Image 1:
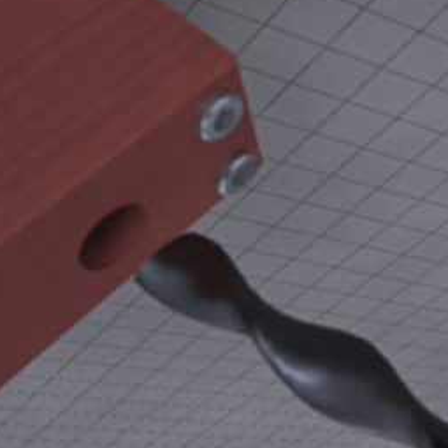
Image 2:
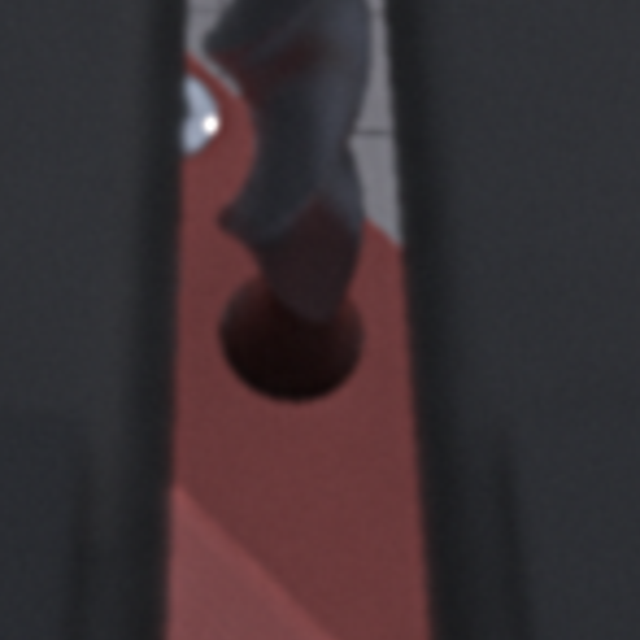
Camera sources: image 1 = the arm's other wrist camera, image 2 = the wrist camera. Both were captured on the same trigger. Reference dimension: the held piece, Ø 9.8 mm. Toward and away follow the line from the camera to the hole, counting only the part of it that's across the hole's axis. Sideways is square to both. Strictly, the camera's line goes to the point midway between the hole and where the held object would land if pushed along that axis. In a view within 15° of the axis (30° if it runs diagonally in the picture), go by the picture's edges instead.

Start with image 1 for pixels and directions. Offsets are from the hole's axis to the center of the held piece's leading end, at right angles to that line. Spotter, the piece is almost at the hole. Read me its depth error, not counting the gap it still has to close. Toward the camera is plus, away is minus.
-2 mm
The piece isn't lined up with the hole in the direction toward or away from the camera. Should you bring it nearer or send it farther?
Nearer
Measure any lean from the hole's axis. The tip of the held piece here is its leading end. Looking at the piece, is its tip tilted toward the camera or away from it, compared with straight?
away
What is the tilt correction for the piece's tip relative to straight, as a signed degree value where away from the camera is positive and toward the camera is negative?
-5°
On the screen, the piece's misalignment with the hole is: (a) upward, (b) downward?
(a) upward
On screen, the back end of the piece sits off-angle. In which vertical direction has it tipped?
Up
